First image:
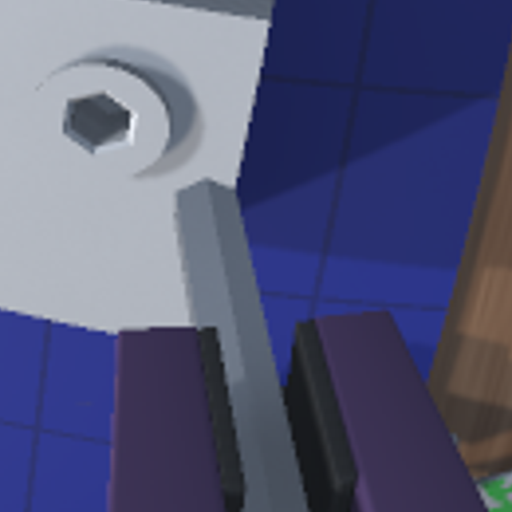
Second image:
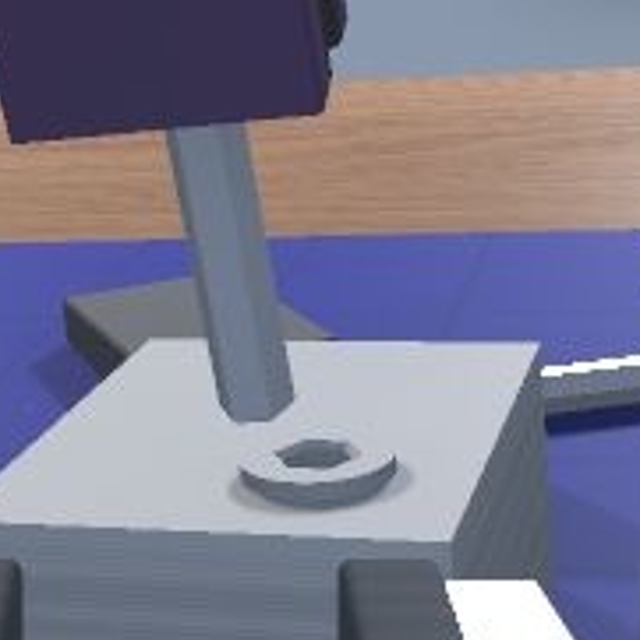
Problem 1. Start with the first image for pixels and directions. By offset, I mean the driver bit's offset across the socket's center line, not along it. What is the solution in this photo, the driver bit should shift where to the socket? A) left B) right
A
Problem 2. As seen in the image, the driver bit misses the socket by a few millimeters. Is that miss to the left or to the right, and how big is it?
To the right, 12.3 mm
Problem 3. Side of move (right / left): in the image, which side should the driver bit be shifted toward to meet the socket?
Left
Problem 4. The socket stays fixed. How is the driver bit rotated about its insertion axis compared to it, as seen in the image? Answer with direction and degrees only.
counterclockwise 7 degrees
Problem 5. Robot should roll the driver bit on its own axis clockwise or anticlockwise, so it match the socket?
clockwise
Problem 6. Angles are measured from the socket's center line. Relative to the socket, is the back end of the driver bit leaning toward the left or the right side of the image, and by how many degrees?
Toward the right side, 14 degrees
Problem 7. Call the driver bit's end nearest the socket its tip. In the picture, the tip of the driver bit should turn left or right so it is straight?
right
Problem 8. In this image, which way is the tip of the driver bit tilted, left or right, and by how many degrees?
Left, 14 degrees
